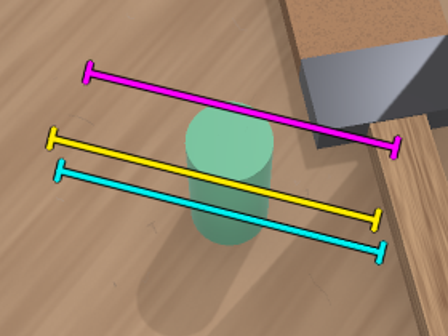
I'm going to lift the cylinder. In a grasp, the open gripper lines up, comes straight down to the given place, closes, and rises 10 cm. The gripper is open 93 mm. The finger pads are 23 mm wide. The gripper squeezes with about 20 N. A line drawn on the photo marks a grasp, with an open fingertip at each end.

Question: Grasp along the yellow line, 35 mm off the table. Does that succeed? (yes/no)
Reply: yes
